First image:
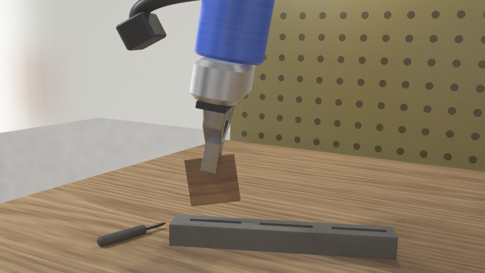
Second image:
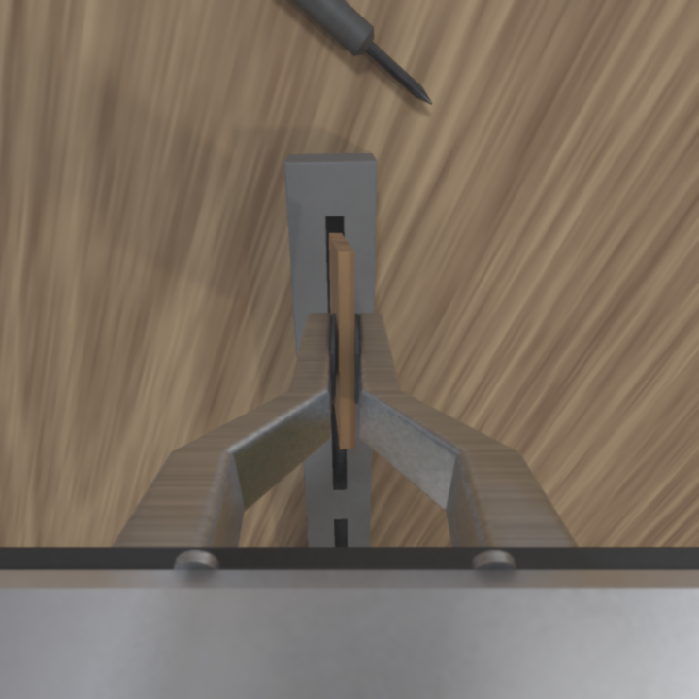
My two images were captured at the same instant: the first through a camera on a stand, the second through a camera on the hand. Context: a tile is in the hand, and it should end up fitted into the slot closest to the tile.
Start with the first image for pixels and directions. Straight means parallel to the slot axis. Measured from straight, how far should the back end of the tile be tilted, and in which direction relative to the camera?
4°, toward the camera
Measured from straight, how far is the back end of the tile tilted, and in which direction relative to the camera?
4°, away from the camera
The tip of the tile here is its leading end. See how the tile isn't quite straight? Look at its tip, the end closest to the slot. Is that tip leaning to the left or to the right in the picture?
Right
